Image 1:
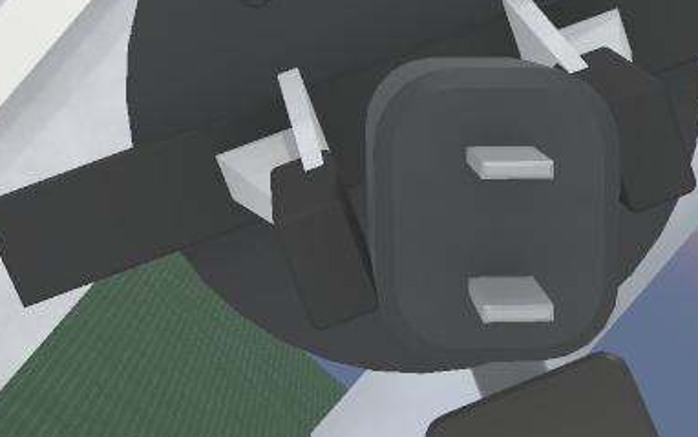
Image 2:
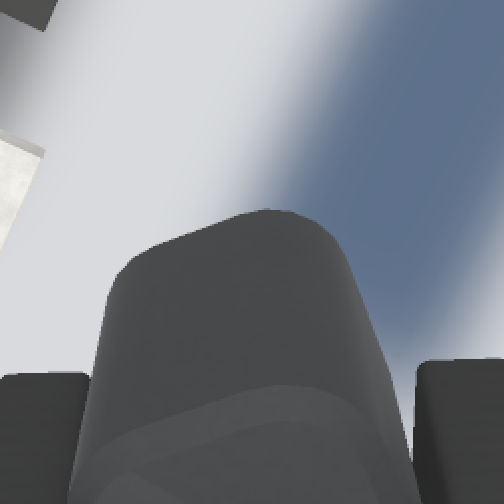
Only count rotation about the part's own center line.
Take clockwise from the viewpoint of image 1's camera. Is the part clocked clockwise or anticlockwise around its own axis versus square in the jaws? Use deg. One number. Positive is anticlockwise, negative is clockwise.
-20
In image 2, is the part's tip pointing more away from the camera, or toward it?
Away
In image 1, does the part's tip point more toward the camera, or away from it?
Toward
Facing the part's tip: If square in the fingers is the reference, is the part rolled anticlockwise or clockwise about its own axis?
Clockwise
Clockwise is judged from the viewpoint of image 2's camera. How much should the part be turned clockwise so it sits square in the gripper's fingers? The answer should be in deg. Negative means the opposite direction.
20
